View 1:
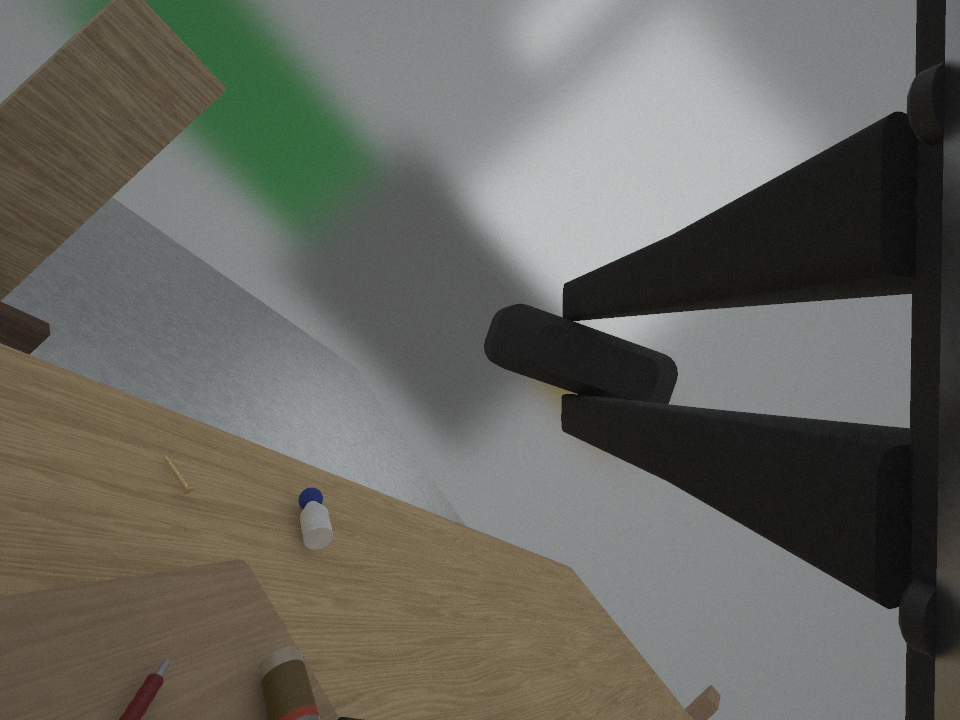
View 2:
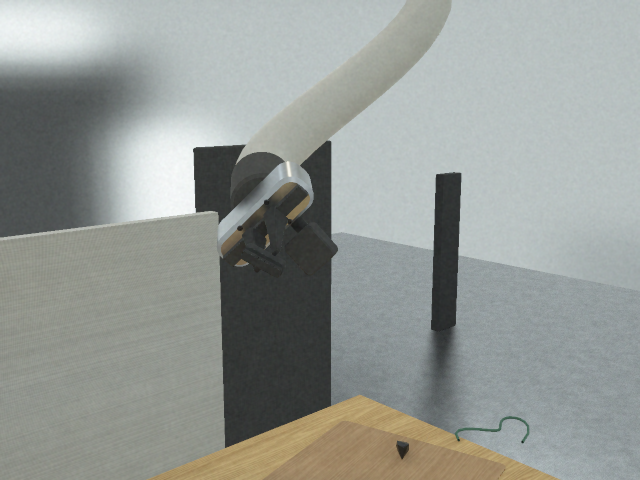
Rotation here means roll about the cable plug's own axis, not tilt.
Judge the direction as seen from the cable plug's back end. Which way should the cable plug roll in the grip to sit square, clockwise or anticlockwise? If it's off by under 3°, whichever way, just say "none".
Anticlockwise

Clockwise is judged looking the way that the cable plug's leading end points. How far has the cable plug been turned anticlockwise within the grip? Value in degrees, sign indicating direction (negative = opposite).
-18.2

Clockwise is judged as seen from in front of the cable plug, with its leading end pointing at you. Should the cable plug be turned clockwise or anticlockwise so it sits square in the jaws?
Clockwise

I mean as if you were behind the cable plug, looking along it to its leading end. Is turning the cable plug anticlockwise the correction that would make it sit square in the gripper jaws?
Yes
